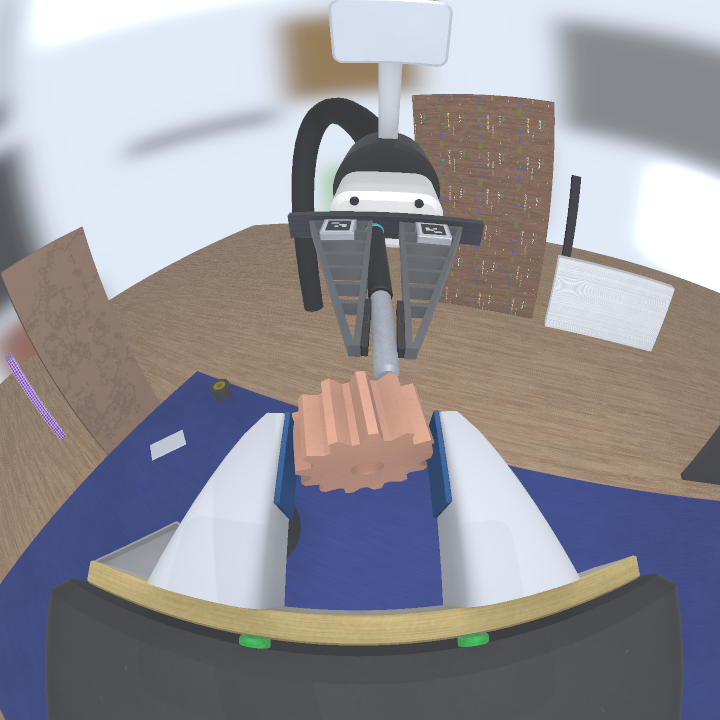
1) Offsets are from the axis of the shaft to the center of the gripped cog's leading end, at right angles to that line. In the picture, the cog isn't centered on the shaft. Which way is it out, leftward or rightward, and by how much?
Leftward, 8.8 mm
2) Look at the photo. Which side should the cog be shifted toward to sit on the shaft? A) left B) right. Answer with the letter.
B
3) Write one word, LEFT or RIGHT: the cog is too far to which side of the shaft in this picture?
LEFT
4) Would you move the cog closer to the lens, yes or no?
No
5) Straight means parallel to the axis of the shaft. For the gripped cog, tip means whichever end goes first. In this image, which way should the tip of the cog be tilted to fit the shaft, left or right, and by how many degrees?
Right, 9 degrees
